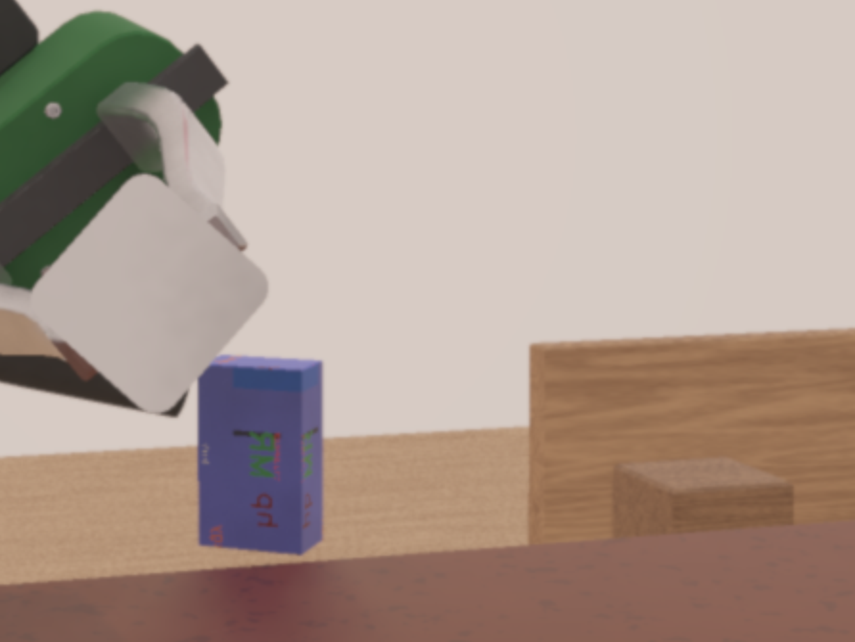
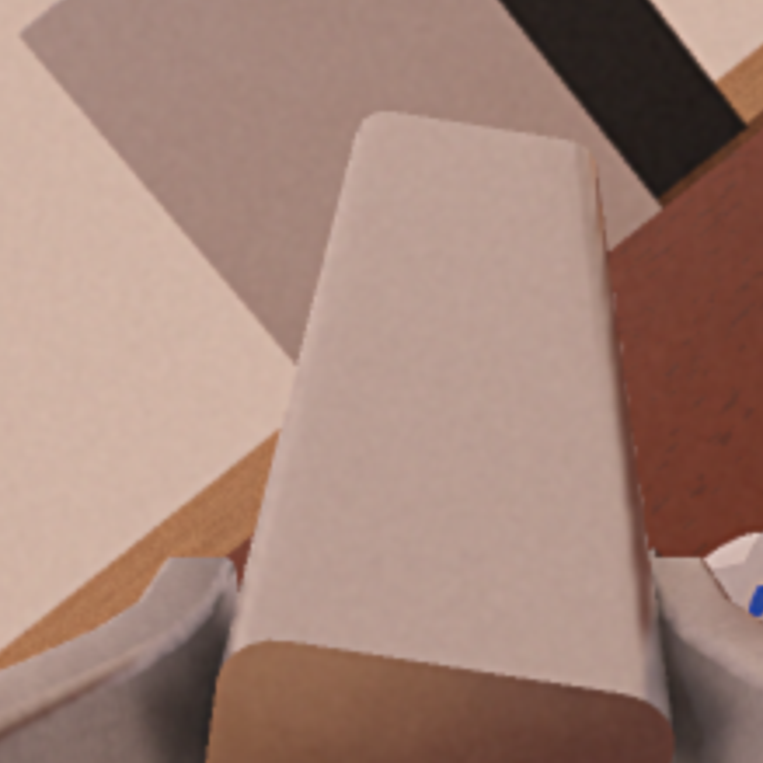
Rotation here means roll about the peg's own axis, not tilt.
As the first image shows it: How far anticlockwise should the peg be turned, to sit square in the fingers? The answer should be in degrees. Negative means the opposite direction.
-9
